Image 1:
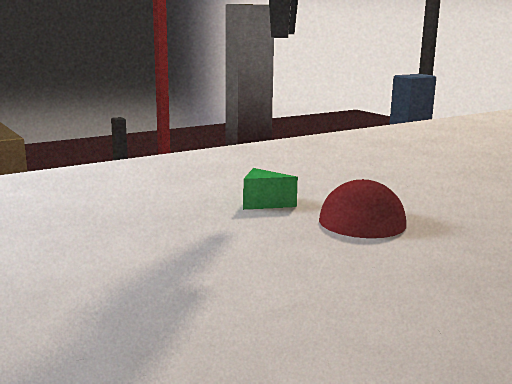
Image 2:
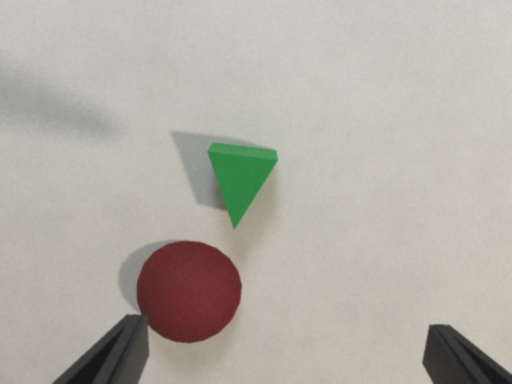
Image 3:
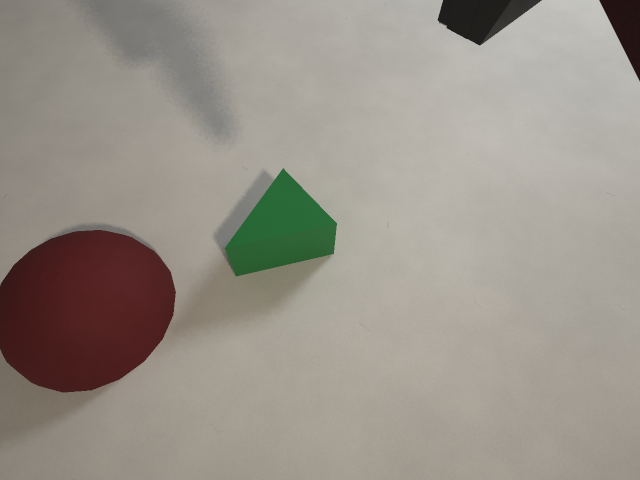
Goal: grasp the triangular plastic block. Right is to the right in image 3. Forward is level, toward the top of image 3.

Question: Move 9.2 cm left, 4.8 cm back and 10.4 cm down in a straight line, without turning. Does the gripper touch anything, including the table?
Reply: No
